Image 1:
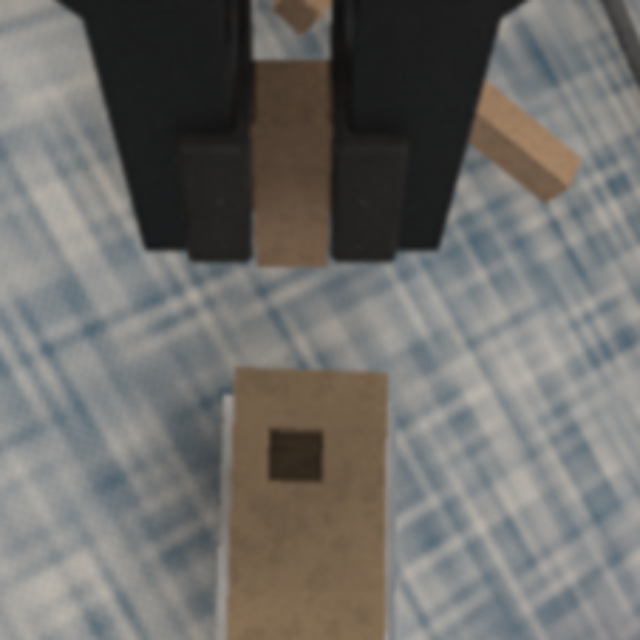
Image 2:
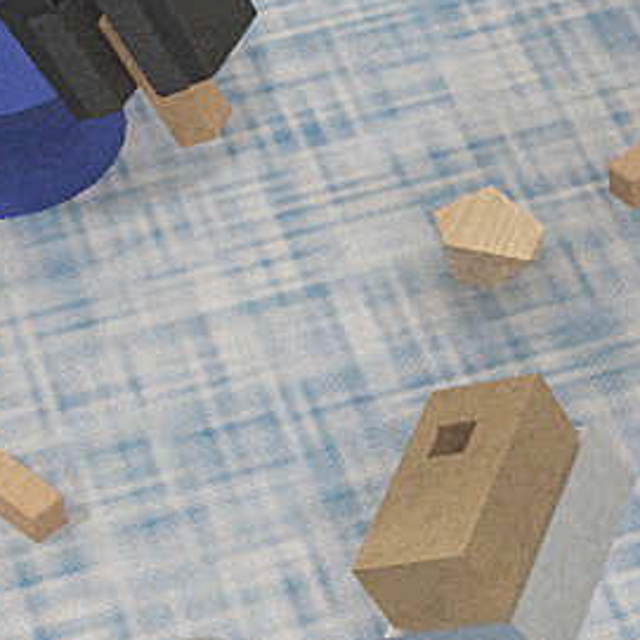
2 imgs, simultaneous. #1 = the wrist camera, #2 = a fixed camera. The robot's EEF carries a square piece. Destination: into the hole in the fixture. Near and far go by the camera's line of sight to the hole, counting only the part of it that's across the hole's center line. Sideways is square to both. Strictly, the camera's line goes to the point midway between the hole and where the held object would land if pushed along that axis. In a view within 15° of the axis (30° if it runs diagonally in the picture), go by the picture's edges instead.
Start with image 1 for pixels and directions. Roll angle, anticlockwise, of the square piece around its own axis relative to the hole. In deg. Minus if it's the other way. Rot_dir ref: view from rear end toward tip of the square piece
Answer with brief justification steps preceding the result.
Across its tip, its midline runs from (261, 239) to (322, 239)
Matched to the hole, that would run from (261, 239) to (322, 240)
So it's rolled about 1° anticlockwise
Answer: 1
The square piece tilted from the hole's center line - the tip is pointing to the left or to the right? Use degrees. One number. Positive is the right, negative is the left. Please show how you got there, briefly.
Tip at (291, 239)
20 mm back along its center line: (291, 121)
If it were straight, that would be at (299, 137)
The difference has a component of 9.9 px to the left
At about 10.74 px/mm, that's 9.9 / 10.74 = 0.9 mm
Its rear end leans asin(0.9 / 20) = 3° that way, so its tip points to the right
Answer: 3
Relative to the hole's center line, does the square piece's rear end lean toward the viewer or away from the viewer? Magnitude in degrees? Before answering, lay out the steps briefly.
Tip at (291, 239)
20 mm back along its center line: (291, 121)
If it were straight, that would be at (299, 137)
The difference has a component of 15.4 px away from the viewer
At about 9.63 px/mm, that's 15.4 / 9.63 = 1.6 mm
Its rear end leans asin(1.6 / 20) = 5° that way, so its tip points toward the viewer
Answer: away, 5°
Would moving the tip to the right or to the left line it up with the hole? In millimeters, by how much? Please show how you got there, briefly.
Tip at (291, 239), hole at (295, 455)
Gap along the axis ≈ 73.8 mm
Pushed straight in, it lands at (272, 474)
Its miss has a component of 20.6 px to the left
Scale that way ≈ 6.69 px/mm
Offset = 20.6 / 6.69 = 3.1 mm
Answer: right, 3.1 mm
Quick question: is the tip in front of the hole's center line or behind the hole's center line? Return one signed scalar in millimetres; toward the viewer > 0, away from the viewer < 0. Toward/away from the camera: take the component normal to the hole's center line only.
3.3
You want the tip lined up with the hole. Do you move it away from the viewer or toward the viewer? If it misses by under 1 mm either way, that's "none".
away
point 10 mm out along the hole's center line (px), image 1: (297, 431)
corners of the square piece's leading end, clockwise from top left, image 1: (261, 213), (322, 213), (322, 266), (260, 266)
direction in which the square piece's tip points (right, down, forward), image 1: [0.00, 0.33, 0.94]
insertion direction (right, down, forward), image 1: [-0.04, 0.25, 0.97]
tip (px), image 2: (208, 131)
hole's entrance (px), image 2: (451, 437)
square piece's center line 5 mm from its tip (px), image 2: (191, 106)
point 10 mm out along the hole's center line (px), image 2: (423, 397)
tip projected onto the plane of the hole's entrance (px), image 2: (430, 452)
